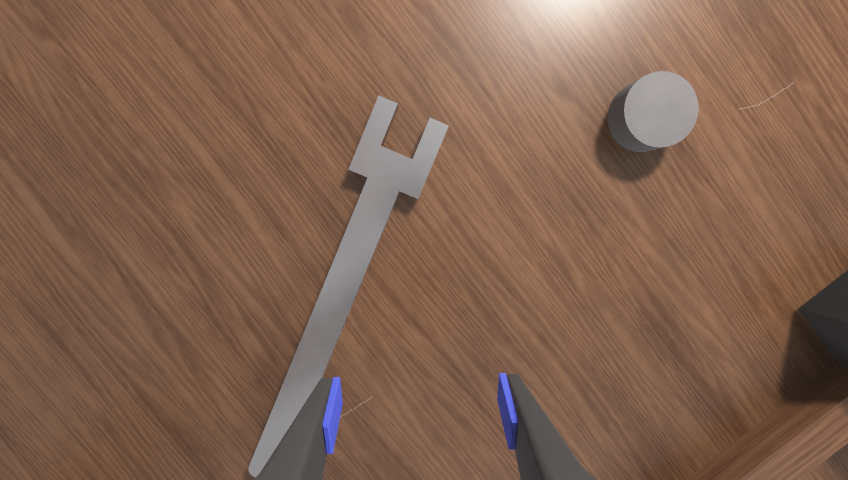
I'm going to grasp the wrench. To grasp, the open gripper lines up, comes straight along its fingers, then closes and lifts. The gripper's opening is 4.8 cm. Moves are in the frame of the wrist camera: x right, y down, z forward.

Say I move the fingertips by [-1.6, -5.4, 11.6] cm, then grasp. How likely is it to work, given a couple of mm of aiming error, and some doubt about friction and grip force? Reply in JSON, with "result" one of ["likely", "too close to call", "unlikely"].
{"result": "unlikely"}
